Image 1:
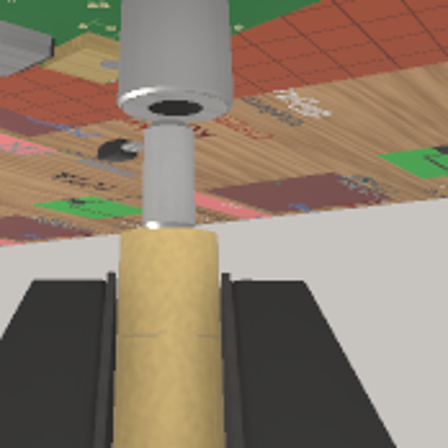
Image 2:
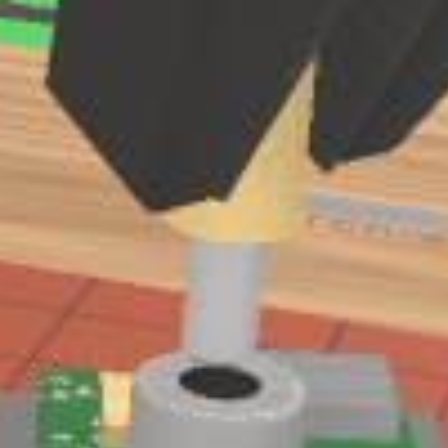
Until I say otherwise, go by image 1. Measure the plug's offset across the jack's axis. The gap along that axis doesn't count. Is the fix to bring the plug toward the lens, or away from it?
Toward the lens, 1 mm.
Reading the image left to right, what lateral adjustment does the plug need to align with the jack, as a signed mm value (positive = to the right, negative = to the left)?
+1 mm
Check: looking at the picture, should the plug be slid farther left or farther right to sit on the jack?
Farther right
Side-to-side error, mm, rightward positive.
-1 mm
